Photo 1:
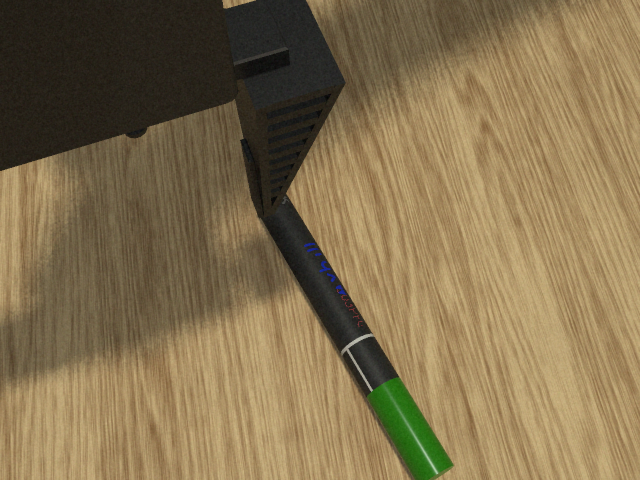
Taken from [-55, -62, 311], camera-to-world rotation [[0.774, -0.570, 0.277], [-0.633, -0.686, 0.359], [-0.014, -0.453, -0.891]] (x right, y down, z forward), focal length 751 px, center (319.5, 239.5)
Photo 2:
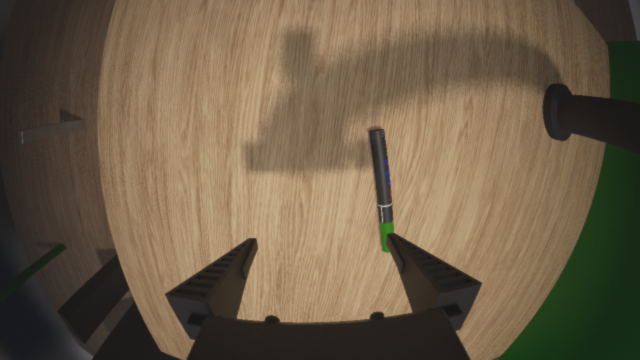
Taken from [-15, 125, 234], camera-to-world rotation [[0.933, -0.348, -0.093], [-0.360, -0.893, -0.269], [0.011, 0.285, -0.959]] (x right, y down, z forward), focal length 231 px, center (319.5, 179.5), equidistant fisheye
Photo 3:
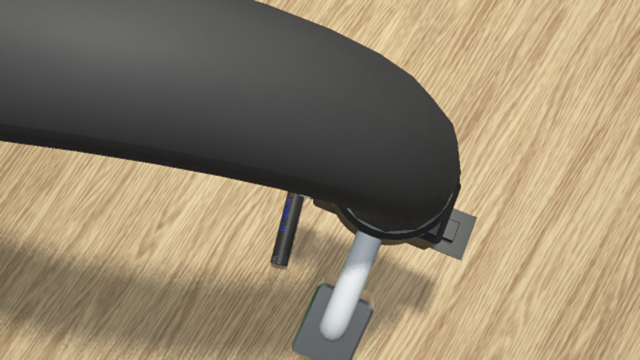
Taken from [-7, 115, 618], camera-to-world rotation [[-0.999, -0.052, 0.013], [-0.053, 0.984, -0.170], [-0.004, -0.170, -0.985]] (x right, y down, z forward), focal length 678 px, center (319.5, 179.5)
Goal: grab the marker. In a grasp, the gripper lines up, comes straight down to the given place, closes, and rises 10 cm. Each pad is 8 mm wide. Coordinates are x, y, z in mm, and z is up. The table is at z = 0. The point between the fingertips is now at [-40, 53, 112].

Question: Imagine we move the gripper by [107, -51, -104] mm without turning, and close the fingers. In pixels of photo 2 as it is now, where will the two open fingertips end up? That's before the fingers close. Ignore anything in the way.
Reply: [391, 197] and [454, 193]

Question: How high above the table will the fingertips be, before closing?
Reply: 8 mm

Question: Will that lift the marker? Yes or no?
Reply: No

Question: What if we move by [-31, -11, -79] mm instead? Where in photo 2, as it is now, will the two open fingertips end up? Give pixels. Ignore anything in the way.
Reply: [253, 218] and [335, 216]

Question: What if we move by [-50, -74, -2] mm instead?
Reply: [249, 324] and [345, 325]
